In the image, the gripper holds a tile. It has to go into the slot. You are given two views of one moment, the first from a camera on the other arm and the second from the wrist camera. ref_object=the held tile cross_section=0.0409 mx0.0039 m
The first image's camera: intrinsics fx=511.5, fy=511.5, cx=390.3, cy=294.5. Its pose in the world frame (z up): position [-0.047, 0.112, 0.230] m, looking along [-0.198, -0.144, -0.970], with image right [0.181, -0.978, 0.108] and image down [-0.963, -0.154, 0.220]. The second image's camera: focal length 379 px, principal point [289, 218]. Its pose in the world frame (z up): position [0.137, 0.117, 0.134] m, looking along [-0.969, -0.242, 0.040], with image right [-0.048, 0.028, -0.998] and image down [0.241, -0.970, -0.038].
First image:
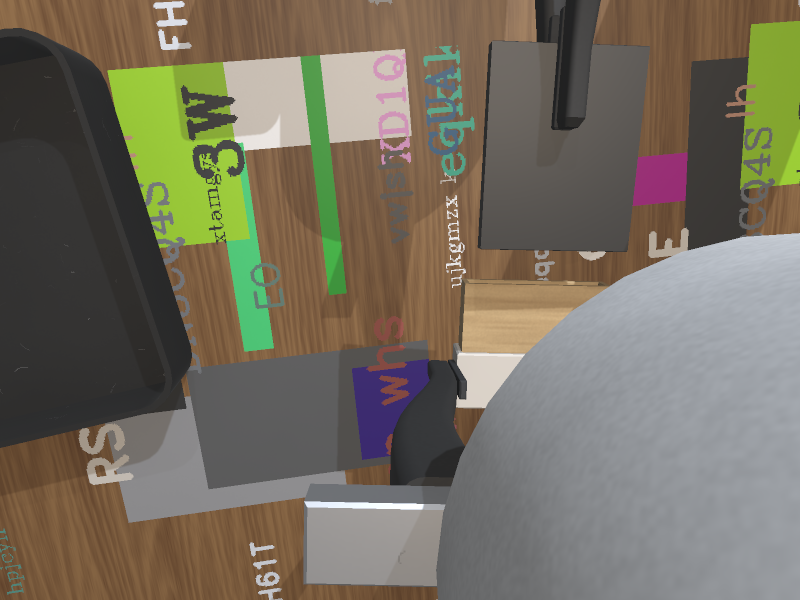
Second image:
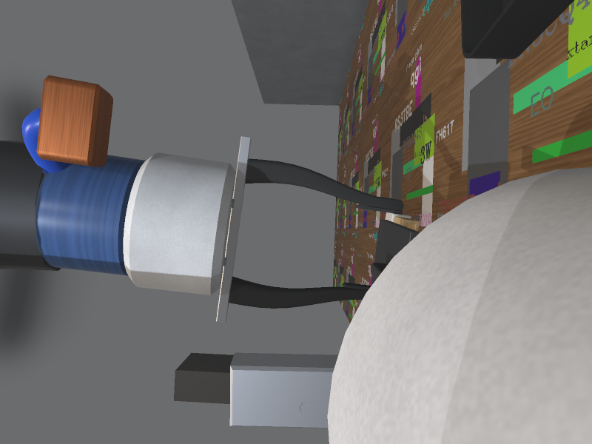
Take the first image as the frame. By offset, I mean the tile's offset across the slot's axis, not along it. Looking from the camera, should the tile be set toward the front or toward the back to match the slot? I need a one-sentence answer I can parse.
It should be set toward the back.

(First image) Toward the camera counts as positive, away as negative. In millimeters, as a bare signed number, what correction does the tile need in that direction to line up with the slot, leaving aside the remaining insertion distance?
-17

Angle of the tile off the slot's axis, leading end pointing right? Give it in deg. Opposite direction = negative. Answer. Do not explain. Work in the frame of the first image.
0

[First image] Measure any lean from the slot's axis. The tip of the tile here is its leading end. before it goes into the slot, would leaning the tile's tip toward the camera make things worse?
yes

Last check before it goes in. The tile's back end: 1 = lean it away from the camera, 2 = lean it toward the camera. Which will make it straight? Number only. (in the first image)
2

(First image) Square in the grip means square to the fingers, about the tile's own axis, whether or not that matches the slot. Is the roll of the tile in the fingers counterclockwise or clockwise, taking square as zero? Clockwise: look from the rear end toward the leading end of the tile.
Clockwise

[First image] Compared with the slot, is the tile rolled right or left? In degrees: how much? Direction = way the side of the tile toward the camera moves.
Right, 2°

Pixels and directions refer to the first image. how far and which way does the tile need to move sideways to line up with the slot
4 mm left

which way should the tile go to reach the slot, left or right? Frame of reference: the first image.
left
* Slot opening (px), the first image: [535, 282]
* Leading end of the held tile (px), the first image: [551, 250]
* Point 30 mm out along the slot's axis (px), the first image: [543, 185]
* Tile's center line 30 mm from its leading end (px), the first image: [561, 137]
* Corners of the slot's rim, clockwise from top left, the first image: [468, 279], [598, 282], [604, 285], [470, 282]
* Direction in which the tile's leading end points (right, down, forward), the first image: [-0.02, 0.98, 0.19]
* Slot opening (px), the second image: [404, 260]
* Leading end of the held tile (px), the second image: [378, 257]
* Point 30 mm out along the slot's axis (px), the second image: [421, 272]
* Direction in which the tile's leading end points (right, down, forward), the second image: [0.01, -0.09, 1.00]
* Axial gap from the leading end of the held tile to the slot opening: 13 mm
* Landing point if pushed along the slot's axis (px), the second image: [374, 253]
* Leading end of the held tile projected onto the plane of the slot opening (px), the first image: [548, 294]

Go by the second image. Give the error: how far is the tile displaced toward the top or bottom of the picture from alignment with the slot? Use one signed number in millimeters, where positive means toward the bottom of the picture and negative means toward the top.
-4 mm

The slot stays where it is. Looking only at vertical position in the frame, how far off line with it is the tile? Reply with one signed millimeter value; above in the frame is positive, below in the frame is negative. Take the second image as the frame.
+4 mm
